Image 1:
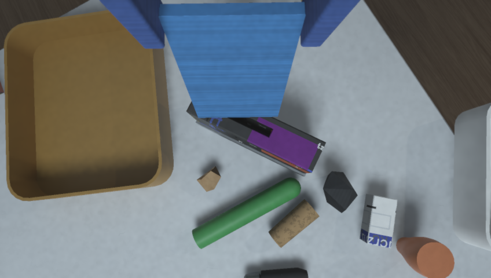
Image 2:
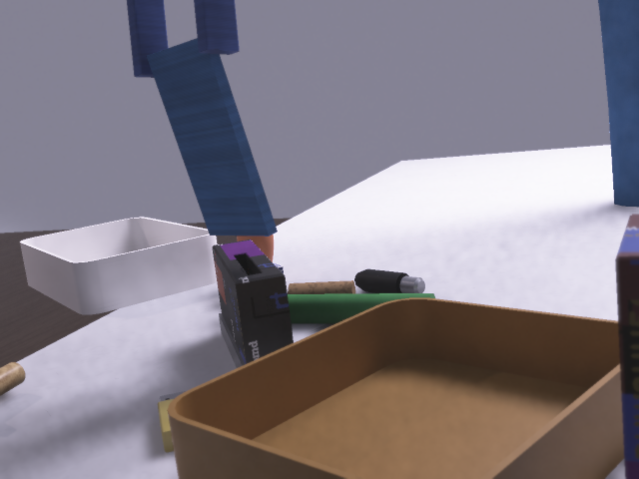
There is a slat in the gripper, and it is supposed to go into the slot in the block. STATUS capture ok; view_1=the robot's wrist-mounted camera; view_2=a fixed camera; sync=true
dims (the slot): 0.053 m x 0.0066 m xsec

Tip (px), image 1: (238, 113)
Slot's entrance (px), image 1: (237, 116)
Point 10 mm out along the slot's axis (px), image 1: (235, 113)
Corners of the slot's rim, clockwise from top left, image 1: (206, 96), (273, 128), (268, 137), (202, 105)
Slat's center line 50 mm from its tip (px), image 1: (235, 74)
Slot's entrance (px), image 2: (246, 263)
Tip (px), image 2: (242, 233)
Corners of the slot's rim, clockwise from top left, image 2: (233, 254), (245, 252), (262, 272), (248, 275)
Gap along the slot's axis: 14.8 mm
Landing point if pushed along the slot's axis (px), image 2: (246, 262)
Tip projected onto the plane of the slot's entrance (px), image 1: (239, 117)

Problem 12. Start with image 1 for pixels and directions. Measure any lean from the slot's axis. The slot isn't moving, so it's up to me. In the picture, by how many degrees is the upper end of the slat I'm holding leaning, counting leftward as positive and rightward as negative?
-3.3°

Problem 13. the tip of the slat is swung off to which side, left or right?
left

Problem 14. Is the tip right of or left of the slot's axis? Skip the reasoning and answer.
Right

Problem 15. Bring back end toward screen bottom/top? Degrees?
Toward screen bottom, 10.6°

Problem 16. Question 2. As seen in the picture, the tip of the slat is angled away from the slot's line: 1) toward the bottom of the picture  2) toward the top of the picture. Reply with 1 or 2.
1

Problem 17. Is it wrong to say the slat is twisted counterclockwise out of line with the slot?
No

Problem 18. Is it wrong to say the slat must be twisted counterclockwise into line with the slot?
Yes

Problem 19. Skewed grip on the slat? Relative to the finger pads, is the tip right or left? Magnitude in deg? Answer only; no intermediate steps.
Right, 1.4°

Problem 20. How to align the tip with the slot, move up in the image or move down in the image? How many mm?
Up, 0.7 mm

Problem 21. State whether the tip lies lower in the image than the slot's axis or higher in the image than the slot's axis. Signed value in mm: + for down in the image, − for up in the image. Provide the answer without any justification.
+0.7

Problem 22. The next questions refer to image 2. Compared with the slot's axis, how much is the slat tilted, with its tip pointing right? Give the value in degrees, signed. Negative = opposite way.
+10.7

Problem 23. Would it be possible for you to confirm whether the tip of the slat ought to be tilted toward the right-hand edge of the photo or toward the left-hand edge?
It ought to be tilted toward the left-hand edge.
